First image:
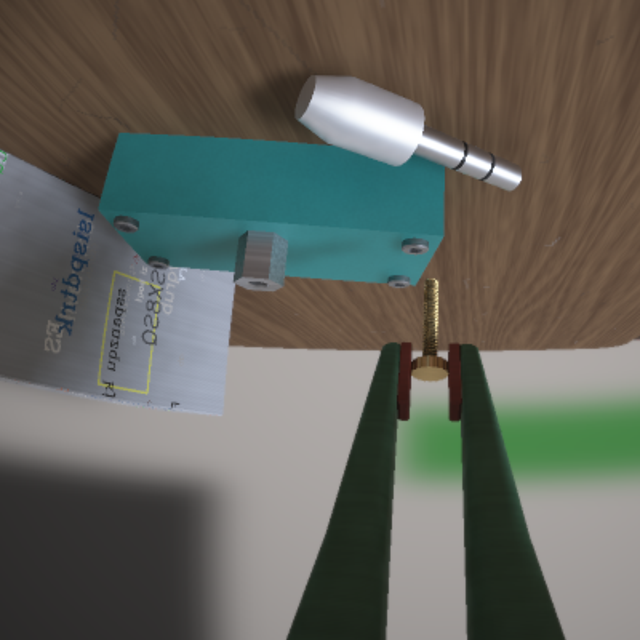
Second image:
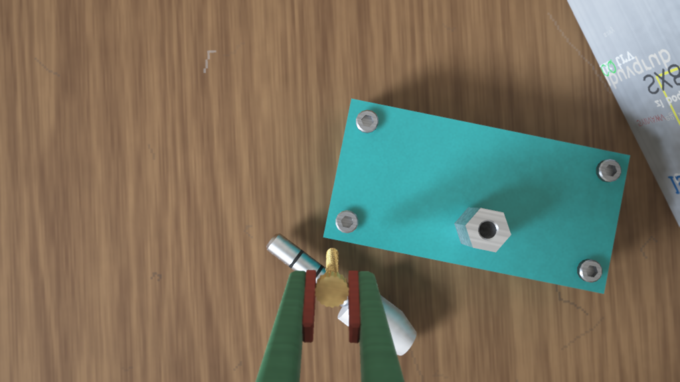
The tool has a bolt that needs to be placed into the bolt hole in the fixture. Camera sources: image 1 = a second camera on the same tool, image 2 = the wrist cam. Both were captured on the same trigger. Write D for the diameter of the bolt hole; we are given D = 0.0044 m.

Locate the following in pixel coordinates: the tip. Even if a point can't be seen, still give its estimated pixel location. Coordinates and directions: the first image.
(431, 282)
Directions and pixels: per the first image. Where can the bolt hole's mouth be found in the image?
(258, 284)
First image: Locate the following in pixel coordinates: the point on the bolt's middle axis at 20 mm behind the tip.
(429, 371)
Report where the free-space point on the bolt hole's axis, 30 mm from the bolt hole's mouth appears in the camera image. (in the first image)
(246, 419)
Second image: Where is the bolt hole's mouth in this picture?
(488, 230)
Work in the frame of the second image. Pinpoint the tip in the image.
(332, 253)
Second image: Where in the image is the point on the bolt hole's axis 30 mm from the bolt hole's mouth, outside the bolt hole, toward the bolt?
(540, 239)
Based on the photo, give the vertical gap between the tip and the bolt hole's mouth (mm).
0.5 mm
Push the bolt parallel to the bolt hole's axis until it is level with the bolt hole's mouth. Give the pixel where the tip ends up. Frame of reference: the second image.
(332, 253)
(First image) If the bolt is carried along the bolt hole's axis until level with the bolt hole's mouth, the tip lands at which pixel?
(431, 279)
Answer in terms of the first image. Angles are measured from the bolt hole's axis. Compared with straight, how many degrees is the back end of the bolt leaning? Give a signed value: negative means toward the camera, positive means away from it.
-16.0°
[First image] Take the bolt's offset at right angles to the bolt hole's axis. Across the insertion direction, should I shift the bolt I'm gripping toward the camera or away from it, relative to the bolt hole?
I should shift it away from the camera.
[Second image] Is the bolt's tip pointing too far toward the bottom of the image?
No
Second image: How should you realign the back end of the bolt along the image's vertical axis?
Tilt it up
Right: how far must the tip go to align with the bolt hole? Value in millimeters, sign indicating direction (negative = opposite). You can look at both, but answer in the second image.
39.0
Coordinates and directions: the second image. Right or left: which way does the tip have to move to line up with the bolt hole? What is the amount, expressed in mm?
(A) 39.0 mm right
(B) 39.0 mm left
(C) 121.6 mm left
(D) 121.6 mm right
A
